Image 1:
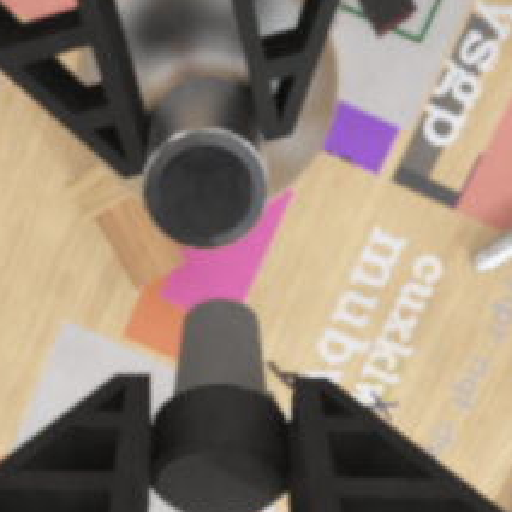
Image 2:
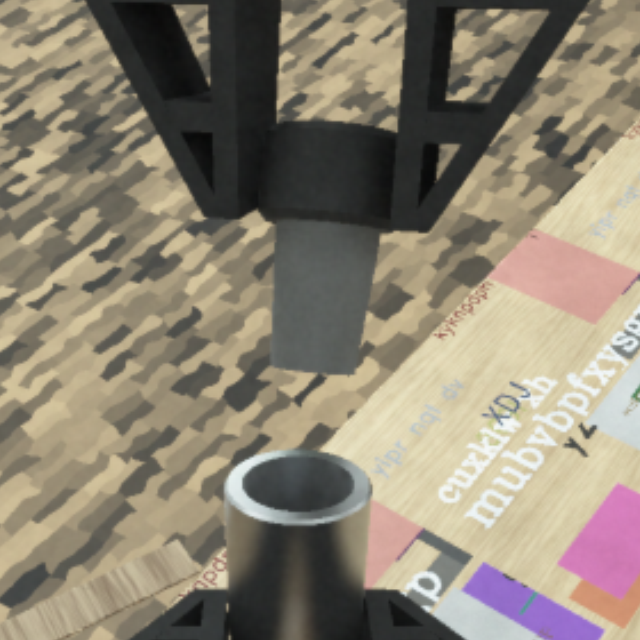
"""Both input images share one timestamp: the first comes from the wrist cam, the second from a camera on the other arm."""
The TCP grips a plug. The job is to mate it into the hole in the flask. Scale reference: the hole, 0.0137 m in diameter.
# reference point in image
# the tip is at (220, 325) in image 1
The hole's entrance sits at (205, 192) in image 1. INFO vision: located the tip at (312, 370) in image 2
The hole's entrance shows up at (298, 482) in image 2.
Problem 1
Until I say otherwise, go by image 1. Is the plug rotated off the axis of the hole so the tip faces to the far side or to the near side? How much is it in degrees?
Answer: near side, 19°

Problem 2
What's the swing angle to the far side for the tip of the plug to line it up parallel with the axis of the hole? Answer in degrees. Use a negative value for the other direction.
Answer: 19

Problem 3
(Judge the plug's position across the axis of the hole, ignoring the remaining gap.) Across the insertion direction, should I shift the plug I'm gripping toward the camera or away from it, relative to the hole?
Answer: I should shift it toward the camera.

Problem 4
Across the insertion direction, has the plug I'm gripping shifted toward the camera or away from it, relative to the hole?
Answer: It has shifted away from the camera.

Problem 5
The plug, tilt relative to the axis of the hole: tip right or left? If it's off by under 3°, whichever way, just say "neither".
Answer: neither
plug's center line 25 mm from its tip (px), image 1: (219, 469)
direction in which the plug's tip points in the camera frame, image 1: [0.04, -0.79, 0.61]
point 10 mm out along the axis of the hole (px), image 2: (299, 405)
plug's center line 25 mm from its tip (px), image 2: (336, 159)
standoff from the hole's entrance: 7.0 mm
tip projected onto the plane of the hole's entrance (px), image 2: (311, 419)
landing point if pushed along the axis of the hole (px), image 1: (220, 303)
